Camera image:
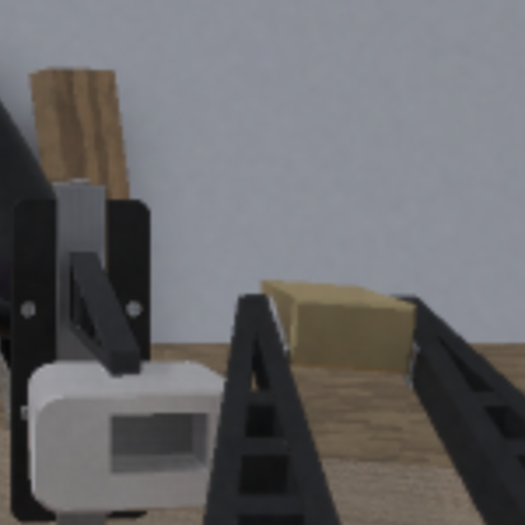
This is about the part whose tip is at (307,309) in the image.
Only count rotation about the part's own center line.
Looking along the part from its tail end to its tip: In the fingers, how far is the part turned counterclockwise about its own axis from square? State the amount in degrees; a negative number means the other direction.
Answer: -3.7
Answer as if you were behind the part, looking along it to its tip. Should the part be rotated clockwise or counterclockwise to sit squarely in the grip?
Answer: Counterclockwise
